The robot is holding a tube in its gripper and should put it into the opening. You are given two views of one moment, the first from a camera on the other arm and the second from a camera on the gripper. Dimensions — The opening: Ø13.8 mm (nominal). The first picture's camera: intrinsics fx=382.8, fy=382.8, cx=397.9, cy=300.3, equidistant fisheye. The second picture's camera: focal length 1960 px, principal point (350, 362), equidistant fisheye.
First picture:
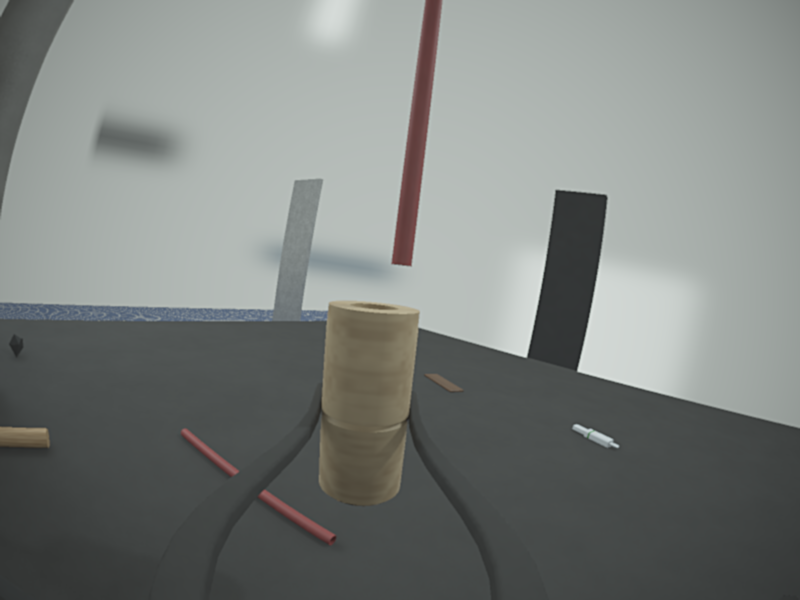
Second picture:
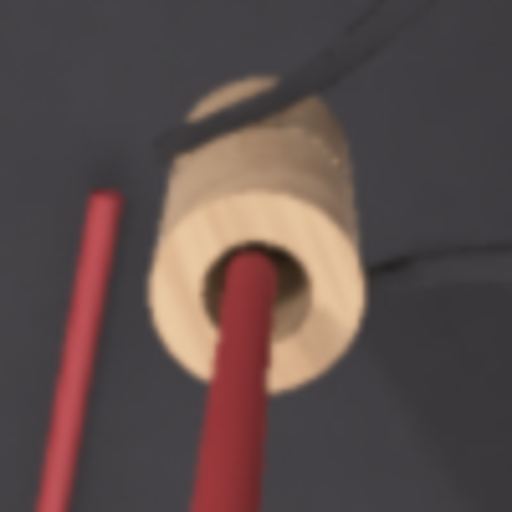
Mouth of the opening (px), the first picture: (374, 306)
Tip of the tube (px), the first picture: (401, 265)
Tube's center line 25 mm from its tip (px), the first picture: (412, 178)
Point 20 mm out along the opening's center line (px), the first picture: (381, 236)
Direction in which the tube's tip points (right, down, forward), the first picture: [-0.12, 0.99, 0.08]
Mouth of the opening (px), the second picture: (256, 294)
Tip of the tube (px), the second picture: (251, 276)
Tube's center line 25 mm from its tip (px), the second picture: (243, 353)
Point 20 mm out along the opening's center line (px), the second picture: (254, 354)
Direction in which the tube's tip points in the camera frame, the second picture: [-0.01, -0.36, 0.93]
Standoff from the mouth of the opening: 12.3 mm
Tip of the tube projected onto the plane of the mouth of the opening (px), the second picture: (253, 242)
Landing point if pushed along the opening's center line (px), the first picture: (396, 309)

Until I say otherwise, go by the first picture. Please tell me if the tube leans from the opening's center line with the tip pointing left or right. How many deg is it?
1 degree left

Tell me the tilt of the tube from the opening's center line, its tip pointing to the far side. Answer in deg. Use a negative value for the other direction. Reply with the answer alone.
-1

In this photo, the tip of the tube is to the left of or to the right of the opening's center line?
Right

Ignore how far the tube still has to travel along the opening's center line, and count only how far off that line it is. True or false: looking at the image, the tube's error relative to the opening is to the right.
True

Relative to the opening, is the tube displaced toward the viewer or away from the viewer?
Toward the viewer

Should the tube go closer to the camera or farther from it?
Farther
